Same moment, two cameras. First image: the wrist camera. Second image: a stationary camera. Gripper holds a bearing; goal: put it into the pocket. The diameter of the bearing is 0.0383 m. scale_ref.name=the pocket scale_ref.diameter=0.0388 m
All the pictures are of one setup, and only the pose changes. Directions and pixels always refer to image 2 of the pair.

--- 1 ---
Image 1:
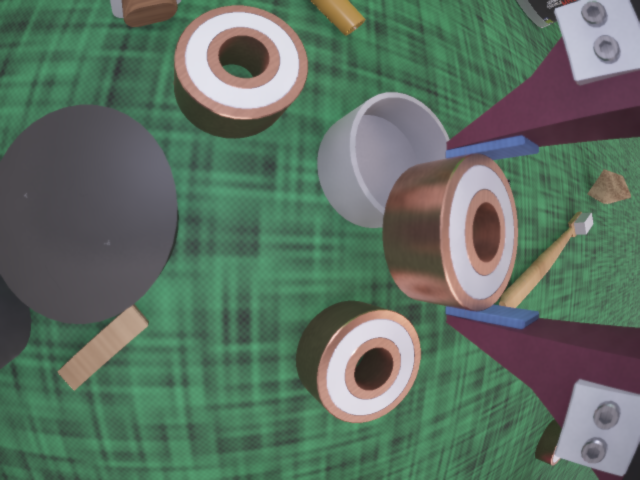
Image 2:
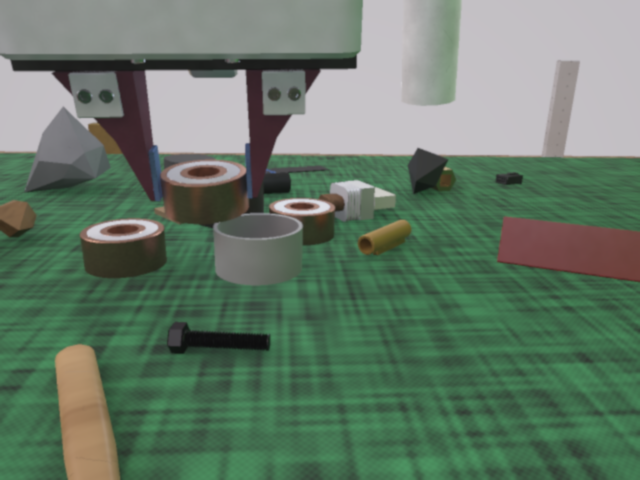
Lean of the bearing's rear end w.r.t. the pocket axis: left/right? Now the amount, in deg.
Left, 2 degrees

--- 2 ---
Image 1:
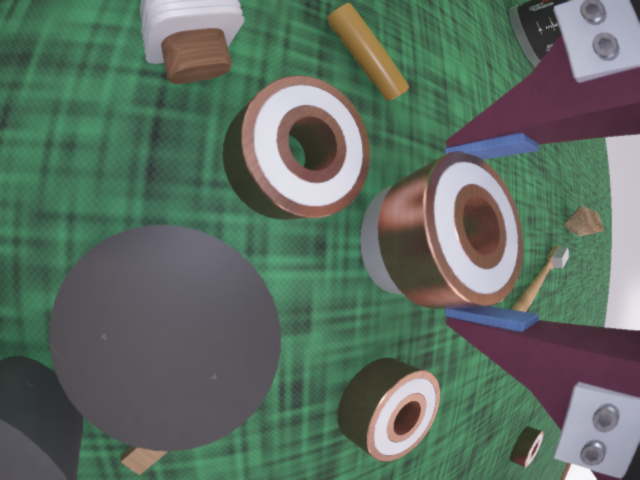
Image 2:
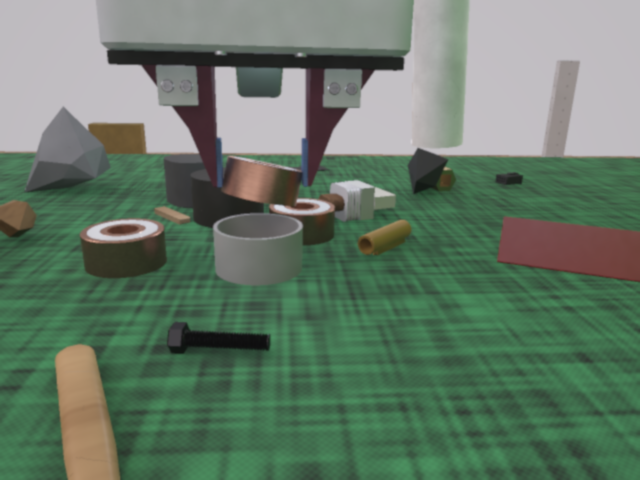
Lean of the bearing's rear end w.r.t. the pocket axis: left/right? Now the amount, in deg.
Right, 12 degrees

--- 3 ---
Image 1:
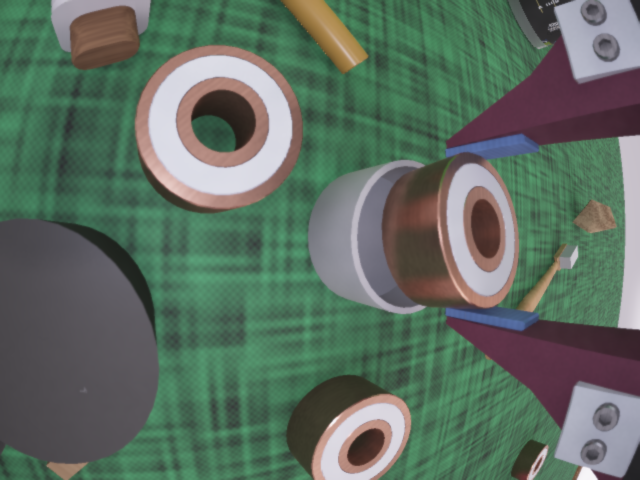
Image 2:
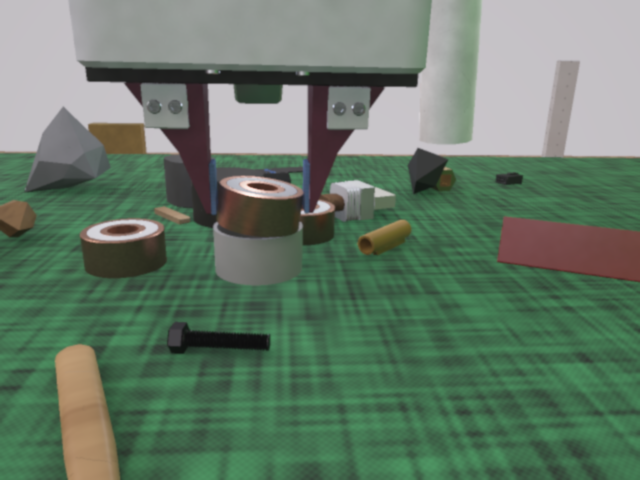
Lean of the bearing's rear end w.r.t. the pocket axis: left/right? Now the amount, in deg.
Right, 7 degrees

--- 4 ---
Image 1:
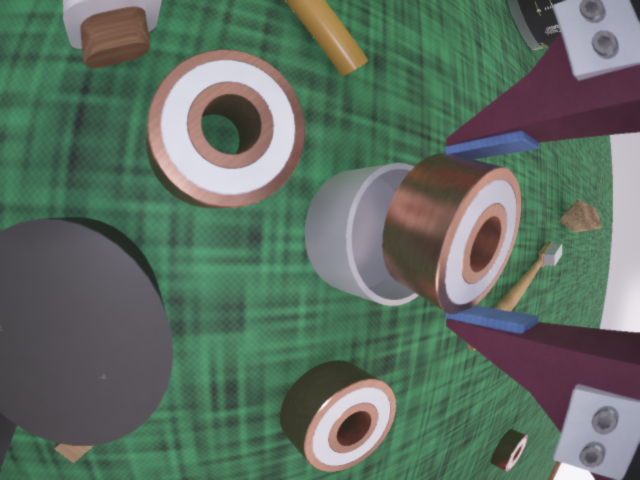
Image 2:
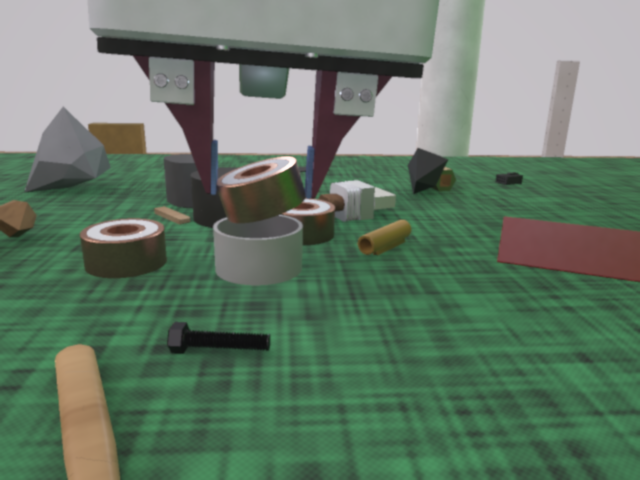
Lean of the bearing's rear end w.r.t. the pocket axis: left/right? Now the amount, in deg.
Left, 16 degrees

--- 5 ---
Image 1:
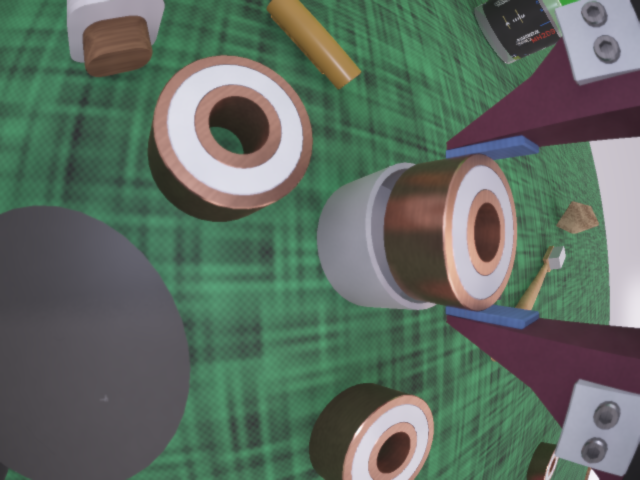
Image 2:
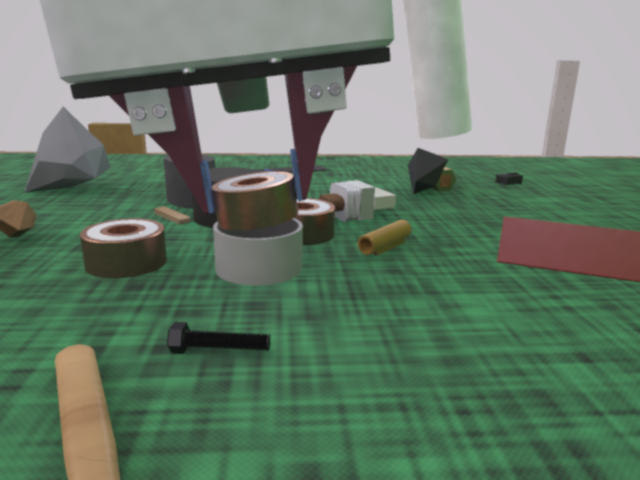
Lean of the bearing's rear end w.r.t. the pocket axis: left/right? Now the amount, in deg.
Left, 8 degrees
